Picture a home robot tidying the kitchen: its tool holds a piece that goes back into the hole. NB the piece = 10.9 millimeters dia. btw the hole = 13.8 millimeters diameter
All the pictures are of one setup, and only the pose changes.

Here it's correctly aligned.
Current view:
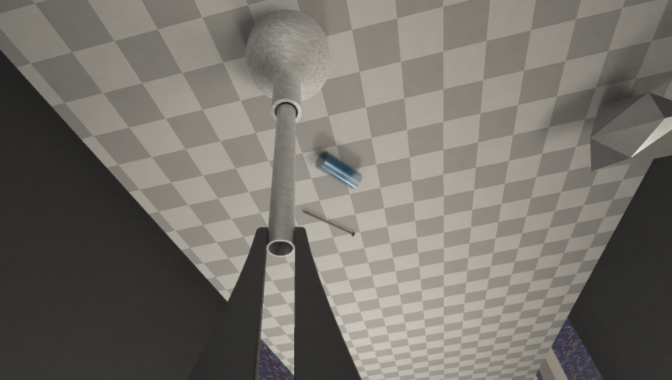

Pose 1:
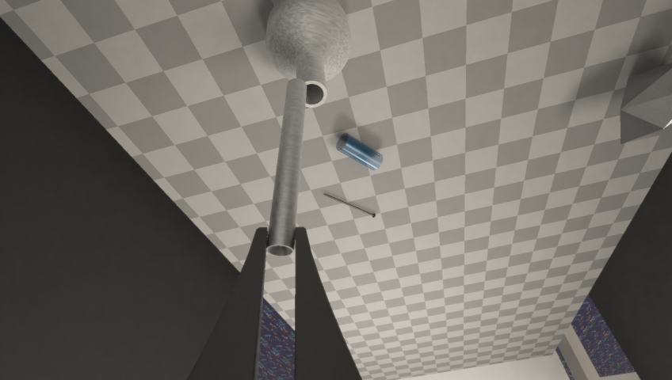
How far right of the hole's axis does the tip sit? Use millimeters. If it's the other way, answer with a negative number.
-8

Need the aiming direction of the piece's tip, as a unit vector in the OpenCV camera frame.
[0.00, -0.82, 0.57]

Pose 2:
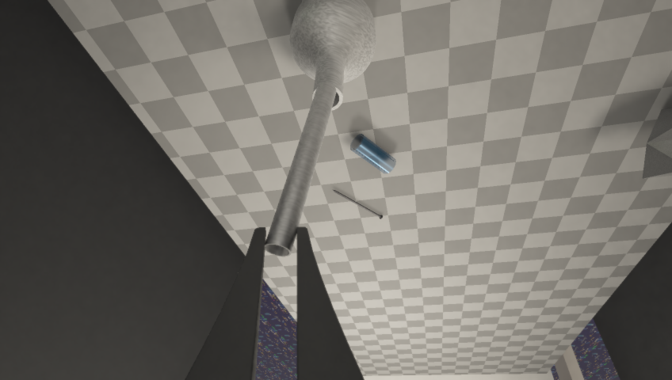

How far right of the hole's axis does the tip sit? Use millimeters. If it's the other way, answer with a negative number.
-1

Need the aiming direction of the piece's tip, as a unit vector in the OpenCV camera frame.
[0.18, -0.80, 0.57]

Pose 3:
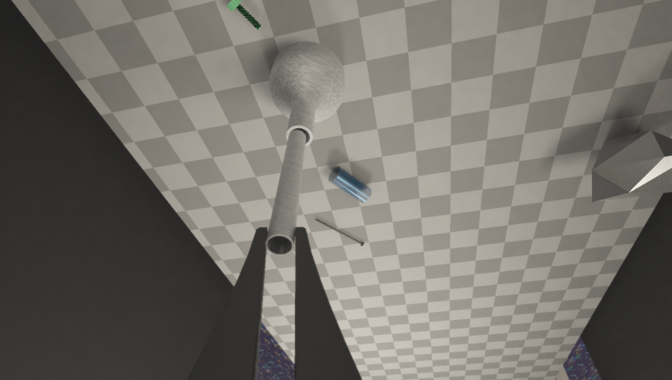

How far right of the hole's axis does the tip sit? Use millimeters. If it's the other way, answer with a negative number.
-1

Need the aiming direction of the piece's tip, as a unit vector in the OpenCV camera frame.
[-0.02, -0.54, 0.84]

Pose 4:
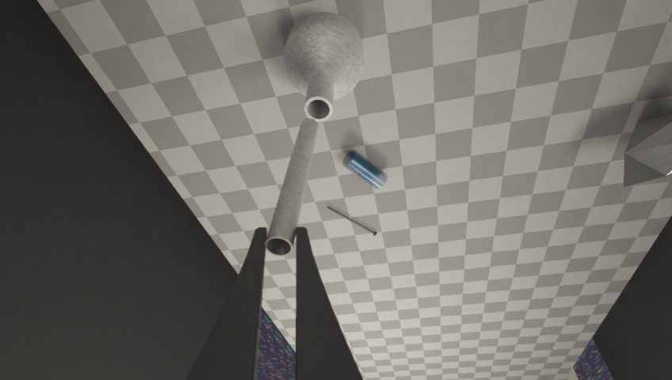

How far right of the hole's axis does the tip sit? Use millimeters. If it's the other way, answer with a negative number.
-4

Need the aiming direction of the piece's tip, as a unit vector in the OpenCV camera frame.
[0.06, -0.61, 0.79]
